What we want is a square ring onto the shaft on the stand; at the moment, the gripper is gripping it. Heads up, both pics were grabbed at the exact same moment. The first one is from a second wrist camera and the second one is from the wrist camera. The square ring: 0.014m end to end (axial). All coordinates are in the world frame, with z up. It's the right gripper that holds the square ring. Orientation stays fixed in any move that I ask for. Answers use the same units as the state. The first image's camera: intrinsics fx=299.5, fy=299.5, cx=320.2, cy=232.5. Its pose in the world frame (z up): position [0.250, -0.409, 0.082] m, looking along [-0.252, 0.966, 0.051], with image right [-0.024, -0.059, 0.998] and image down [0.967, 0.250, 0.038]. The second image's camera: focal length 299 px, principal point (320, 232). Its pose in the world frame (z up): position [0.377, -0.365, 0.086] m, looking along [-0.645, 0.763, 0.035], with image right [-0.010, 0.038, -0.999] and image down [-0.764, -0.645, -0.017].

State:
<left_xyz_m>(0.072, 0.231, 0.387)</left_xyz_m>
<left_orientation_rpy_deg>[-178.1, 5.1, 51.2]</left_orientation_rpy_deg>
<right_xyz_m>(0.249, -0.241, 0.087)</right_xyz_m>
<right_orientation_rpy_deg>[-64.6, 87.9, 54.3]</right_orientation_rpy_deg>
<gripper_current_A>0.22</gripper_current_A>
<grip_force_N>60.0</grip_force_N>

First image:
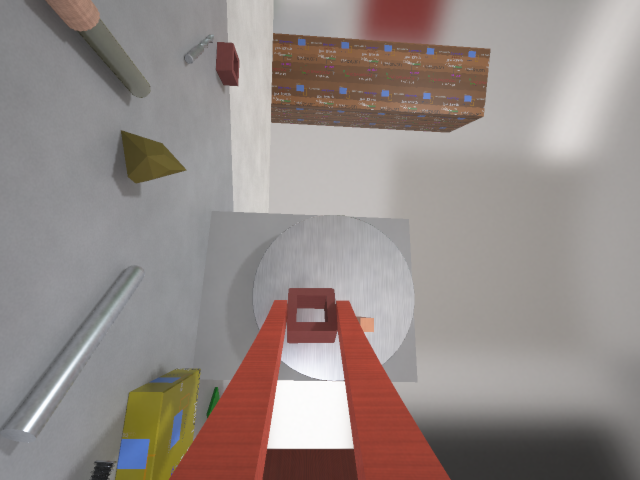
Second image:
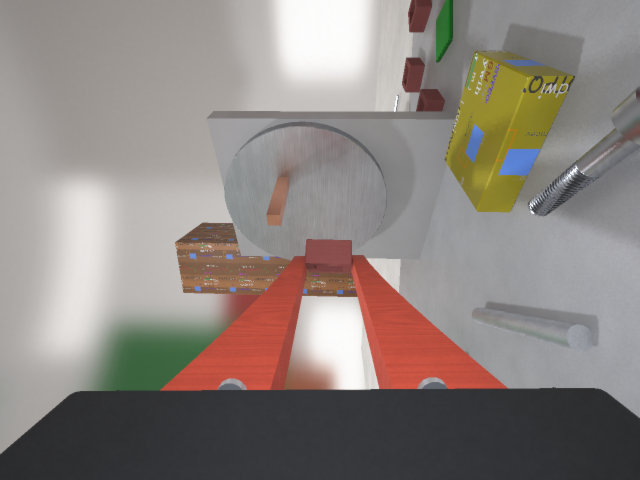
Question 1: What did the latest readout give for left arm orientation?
[-178.1, 5.1, 51.2]
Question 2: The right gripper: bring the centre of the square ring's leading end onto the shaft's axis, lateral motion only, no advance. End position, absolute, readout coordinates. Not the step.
(0.251, -0.241, 0.123)
